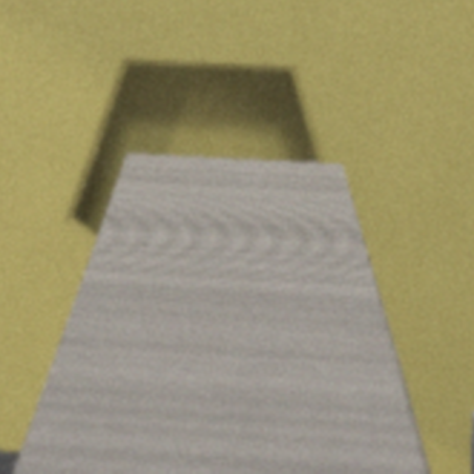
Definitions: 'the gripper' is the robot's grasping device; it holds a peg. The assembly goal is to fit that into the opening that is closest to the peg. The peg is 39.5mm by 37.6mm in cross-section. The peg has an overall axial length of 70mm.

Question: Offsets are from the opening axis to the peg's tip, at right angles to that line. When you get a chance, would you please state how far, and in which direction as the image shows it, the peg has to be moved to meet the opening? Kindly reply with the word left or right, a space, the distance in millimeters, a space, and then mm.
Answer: left 4.1 mm
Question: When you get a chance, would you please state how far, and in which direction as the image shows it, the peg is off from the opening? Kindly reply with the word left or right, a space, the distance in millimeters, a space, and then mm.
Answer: right 4.1 mm
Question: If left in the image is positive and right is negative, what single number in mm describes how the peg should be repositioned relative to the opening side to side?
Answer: +4.1 mm
